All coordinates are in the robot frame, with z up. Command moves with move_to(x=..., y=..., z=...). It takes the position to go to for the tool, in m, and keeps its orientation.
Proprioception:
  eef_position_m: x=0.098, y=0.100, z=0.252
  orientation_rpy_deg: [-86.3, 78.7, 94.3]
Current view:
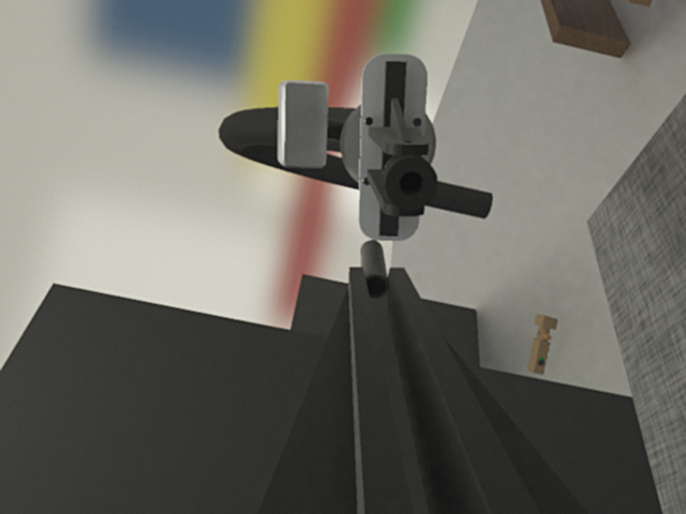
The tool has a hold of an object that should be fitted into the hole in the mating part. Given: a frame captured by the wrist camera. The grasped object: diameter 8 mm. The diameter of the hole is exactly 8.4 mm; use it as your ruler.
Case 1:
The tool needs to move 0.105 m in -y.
move_to(x=0.098, y=-0.005, z=0.252)
